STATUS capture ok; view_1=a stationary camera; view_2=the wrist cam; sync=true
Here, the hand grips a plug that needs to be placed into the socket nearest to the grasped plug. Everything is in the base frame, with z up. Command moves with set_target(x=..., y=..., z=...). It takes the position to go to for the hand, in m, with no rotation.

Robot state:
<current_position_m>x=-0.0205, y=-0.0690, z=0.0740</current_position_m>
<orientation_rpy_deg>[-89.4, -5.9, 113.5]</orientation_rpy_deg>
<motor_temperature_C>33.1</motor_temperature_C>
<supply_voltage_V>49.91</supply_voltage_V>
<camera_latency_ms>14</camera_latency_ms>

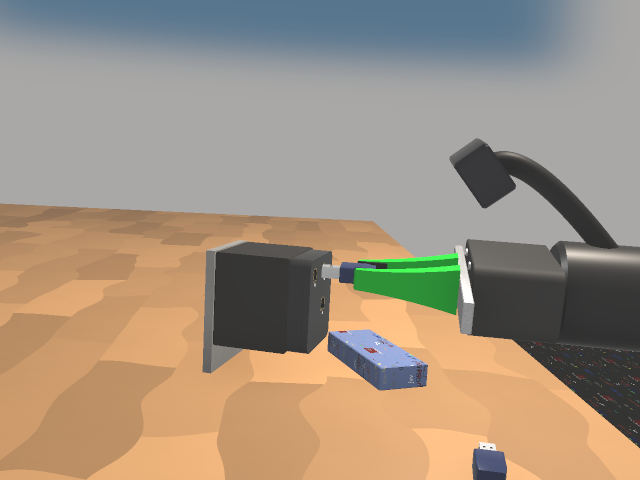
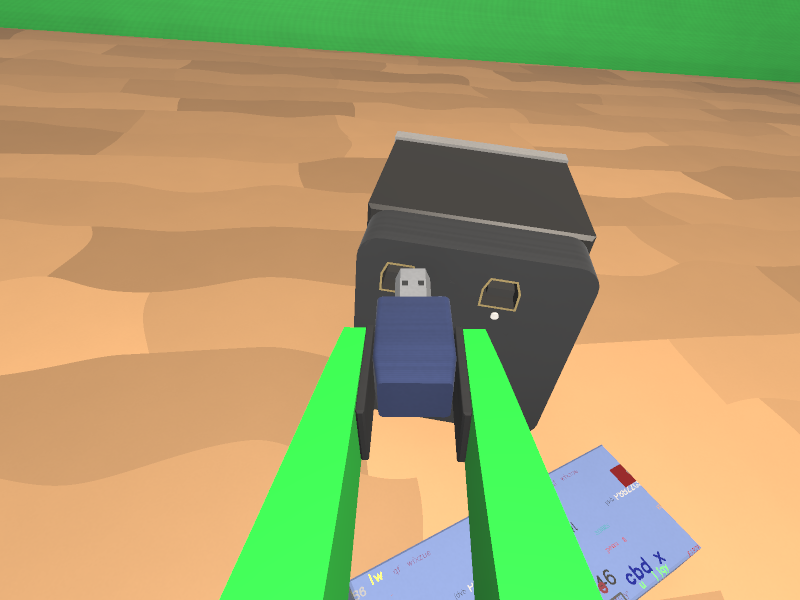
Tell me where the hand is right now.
x=-0.0205, y=-0.0690, z=0.0740
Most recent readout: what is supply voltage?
49.91 V
